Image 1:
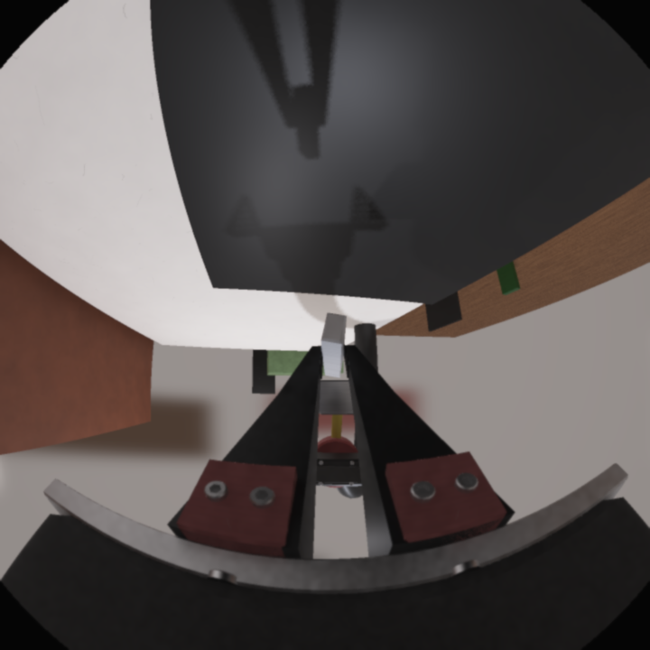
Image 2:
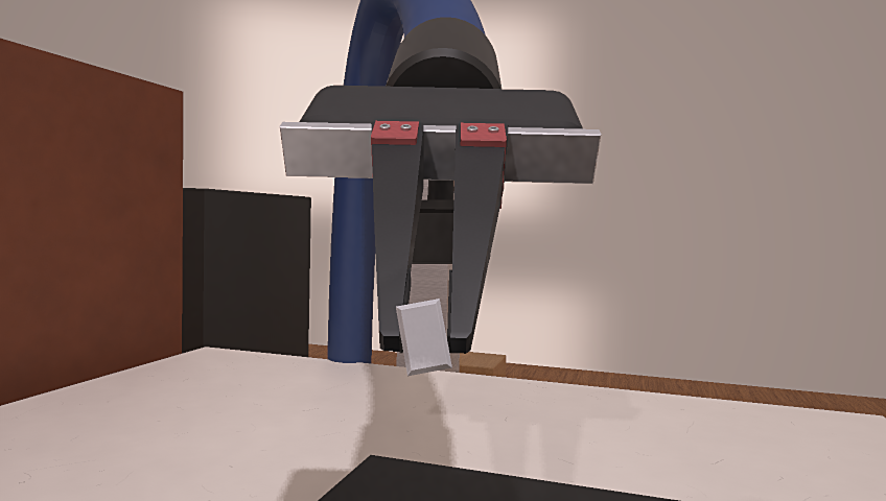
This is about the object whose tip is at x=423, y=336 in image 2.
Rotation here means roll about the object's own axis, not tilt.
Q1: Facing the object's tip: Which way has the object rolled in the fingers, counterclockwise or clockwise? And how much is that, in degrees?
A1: counterclockwise, 12.1 degrees
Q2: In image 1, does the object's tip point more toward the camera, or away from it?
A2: away
